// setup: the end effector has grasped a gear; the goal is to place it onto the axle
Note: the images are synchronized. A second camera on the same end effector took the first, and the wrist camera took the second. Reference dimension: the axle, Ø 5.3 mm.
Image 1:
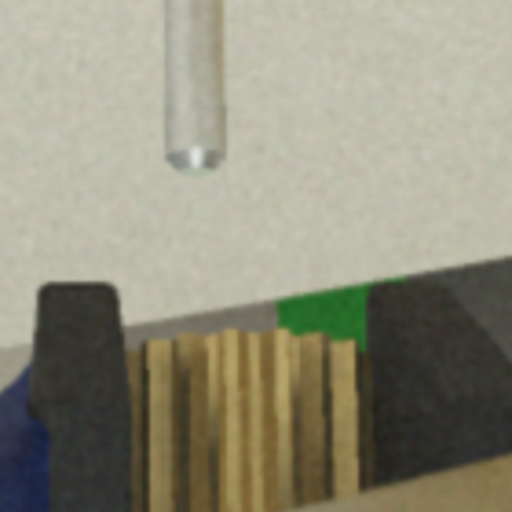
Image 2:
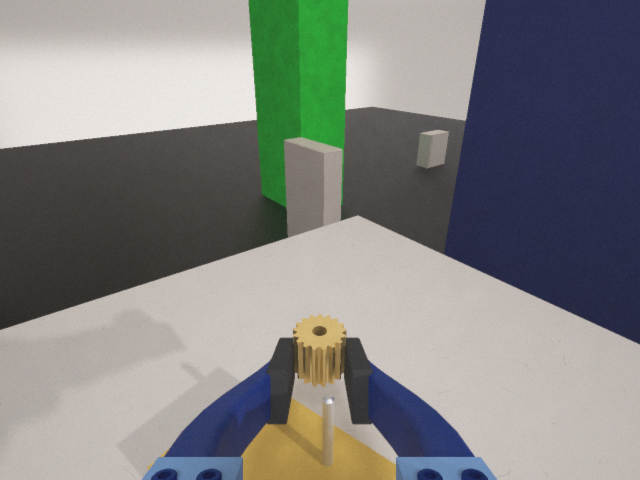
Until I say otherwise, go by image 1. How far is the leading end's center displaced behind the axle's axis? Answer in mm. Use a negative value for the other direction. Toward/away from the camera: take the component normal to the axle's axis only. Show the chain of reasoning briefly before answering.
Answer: Image 1: leading end at (243, 359), axle at (196, 172)
Image 2: leading end at (319, 366), axle at (328, 397)
Let g be the gap along the axis, d the offset away from image 1's camera, and s the offset to the right in image 1
s ≈ 3.8 mm
In image 1 it looks 16.1 mm out along the axis: 0.95 g + 0.31 d = 16.1
In image 2 it looks 12.0 mm out along the axis: 0.65 g + 0.75 d - 0.08 s = 12.0
Solving: g = 16.2 mm, d = 2.4 mm
Answer: 2.4

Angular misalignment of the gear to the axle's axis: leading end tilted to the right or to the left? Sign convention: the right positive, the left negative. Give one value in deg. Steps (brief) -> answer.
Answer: Leading end at (243, 359)
10 mm back along its center line: (245, 473)
If it were straight, that would be at (245, 473)
The difference has a component of 0.0 px to the right
At about 11.78 px/mm, that's 0.0 / 11.78 = 0.0 mm
Its back end leans asin(0.0 / 10) = 0° that way
Answer: 0

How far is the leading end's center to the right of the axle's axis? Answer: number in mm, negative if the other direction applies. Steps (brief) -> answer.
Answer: Leading end at (243, 359), axle at (196, 172)
Gap along the axis ≈ 16.3 mm
Pushed straight on, it lands at (240, 178)
Its miss has a component of 44.1 px to the right
Scale that way ≈ 11.48 px/mm
Offset = 44.1 / 11.48 = 3.8 mm
Answer: 3.8
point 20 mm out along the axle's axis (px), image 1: (198, 397)
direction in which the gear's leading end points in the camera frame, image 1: [0.00, -0.98, 0.21]
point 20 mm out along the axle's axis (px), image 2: (328, 363)
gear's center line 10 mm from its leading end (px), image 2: (319, 349)
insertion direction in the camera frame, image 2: [0.00, 0.90, 0.44]
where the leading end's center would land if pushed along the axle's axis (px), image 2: (319, 393)
